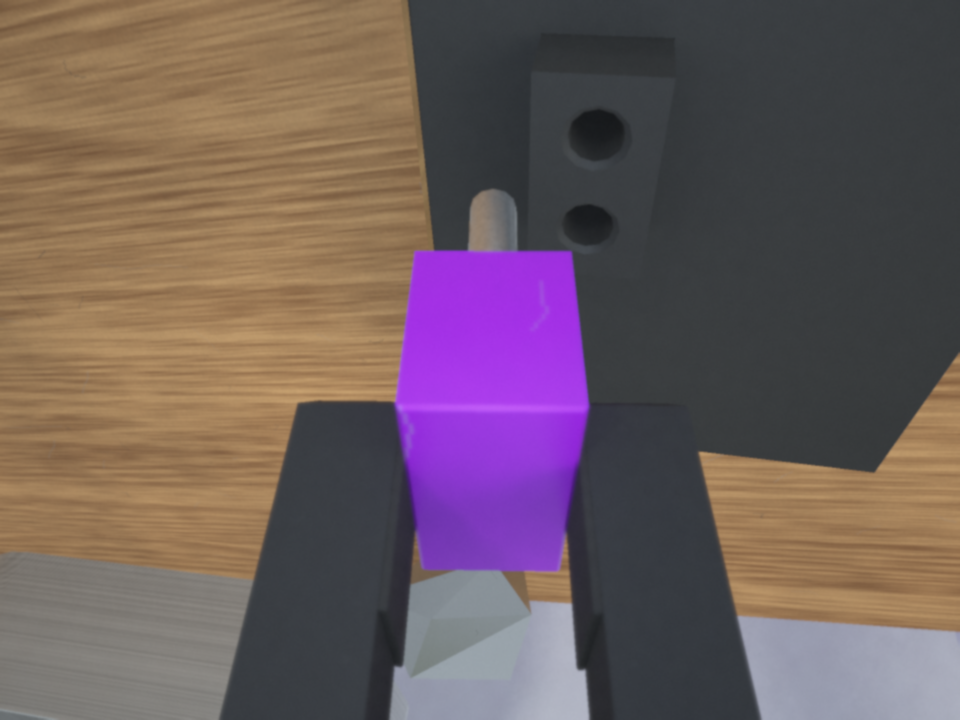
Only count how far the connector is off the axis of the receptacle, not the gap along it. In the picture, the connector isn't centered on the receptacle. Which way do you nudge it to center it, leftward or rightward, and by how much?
Rightward, 9.6 mm

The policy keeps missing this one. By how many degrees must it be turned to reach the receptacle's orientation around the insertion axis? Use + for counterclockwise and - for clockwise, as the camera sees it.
2°

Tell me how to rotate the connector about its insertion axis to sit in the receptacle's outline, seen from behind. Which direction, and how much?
Counterclockwise, 2 degrees

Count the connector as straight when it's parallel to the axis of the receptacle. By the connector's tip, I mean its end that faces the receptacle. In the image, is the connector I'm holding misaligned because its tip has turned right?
No

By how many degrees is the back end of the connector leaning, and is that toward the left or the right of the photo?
9°, toward the right.

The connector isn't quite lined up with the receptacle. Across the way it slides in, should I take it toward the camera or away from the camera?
toward

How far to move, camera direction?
4.3 mm toward the camera.
